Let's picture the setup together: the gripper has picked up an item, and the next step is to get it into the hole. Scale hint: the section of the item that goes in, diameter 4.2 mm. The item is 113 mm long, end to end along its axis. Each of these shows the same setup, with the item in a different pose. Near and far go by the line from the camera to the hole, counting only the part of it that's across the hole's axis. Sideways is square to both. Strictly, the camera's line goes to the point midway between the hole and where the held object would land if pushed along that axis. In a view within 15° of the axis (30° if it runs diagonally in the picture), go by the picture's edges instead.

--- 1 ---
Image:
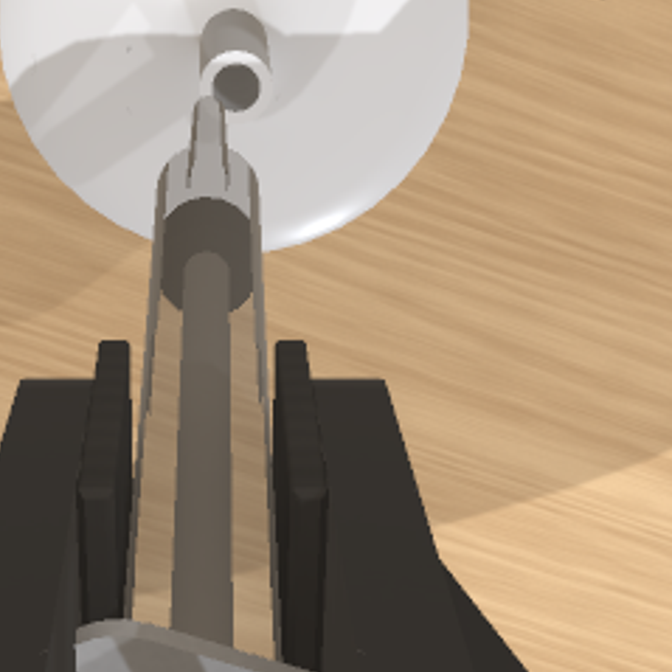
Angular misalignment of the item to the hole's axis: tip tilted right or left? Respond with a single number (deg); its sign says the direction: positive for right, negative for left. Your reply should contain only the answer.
+0.5
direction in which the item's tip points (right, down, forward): [0.01, -0.58, 0.82]
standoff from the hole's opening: 0.4 cm

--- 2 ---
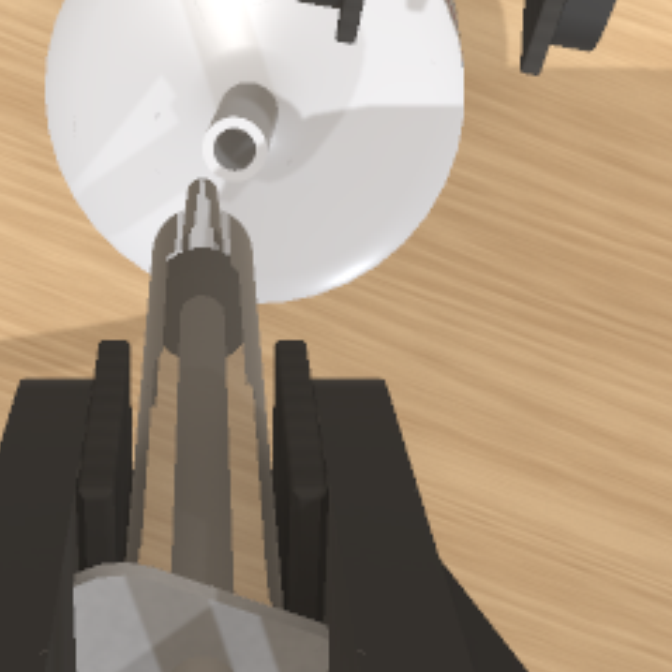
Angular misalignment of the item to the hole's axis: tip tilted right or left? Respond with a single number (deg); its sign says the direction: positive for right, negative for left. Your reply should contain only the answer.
-6.2
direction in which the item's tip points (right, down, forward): [0.00, -0.46, 0.89]
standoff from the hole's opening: 2.3 cm
